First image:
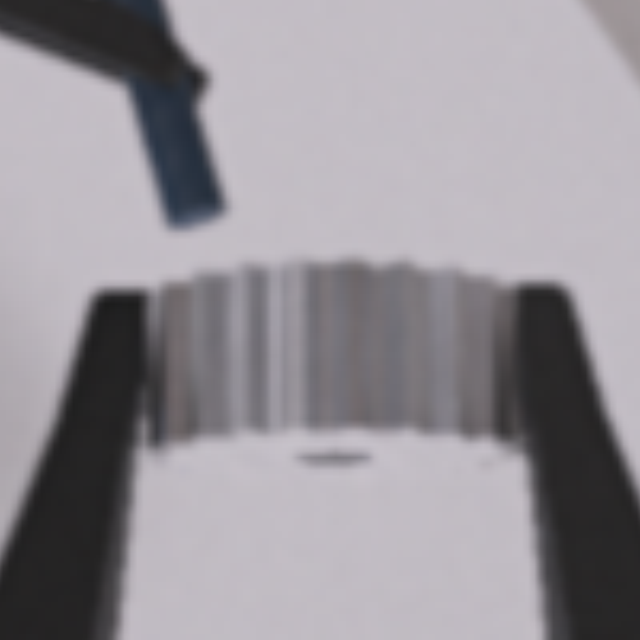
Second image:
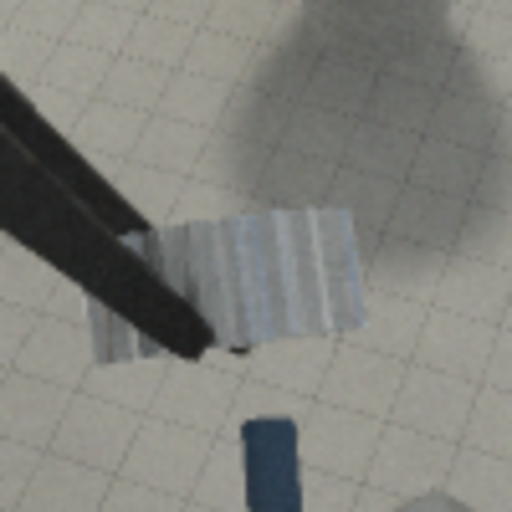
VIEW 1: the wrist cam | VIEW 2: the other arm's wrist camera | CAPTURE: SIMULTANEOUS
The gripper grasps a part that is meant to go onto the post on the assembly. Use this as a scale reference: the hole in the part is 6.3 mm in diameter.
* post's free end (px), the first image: (197, 218)
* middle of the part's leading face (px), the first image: (332, 302)
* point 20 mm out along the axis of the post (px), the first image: (263, 442)
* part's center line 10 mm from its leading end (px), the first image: (333, 423)
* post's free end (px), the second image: (268, 423)
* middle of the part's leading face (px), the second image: (231, 347)
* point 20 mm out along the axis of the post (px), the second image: (252, 240)
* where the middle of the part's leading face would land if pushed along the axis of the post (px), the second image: (238, 446)
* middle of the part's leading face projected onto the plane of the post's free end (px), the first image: (293, 176)
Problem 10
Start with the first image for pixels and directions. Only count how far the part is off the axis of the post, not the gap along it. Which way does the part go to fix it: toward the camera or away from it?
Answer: Away from the camera, 4.3 mm.
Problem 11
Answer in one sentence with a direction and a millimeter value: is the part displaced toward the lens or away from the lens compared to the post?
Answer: It is displaced 4.3 mm toward the lens.
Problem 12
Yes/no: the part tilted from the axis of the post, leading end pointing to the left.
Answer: no
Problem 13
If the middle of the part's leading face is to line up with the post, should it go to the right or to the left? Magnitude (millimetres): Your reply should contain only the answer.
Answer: left, 8.7 mm
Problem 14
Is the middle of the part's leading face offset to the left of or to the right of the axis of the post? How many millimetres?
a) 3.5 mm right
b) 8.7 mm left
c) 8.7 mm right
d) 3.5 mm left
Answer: c
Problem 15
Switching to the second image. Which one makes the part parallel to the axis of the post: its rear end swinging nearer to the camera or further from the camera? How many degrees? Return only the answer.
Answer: further, 16°
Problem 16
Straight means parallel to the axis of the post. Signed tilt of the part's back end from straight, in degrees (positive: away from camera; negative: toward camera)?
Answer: -16°
